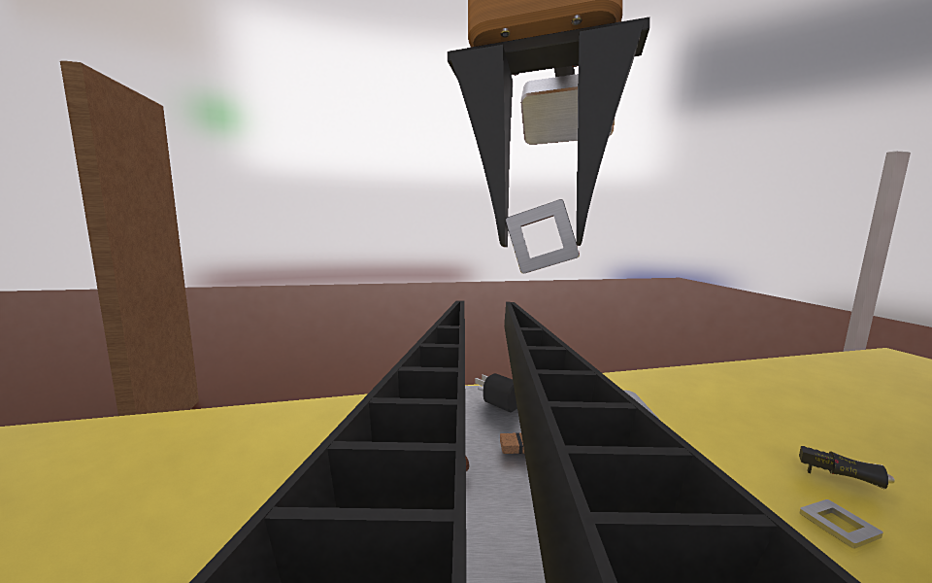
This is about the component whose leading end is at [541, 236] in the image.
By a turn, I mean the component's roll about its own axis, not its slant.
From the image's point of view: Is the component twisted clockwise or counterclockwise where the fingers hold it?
Counterclockwise
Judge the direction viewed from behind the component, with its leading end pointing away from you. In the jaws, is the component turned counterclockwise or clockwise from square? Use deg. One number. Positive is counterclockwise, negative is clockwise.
-17.0
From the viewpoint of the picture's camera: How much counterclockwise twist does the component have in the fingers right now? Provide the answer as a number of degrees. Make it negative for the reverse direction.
+17.0
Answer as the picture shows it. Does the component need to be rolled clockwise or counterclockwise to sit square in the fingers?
Clockwise
